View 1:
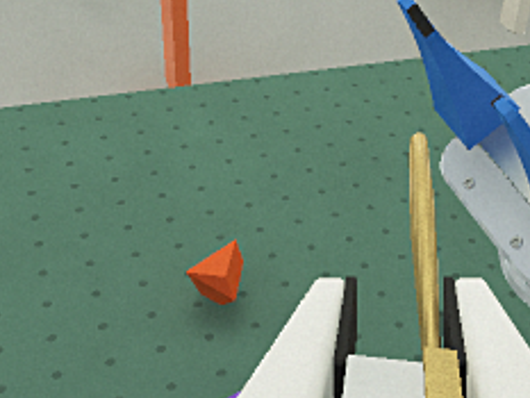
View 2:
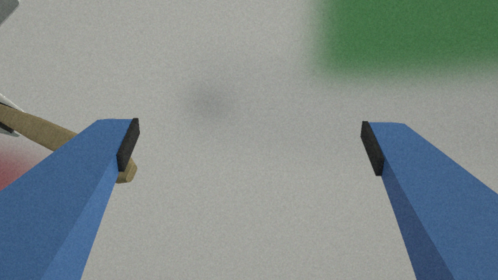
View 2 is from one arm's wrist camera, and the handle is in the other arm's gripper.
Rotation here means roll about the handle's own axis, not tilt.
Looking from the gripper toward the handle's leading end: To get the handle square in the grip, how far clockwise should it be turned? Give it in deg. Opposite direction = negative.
-7
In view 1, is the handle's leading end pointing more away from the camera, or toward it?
Away
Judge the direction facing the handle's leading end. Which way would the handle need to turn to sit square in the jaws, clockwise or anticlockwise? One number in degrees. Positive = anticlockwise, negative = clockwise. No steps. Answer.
-7
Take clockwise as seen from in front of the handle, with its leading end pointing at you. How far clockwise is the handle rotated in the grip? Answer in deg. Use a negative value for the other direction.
-7
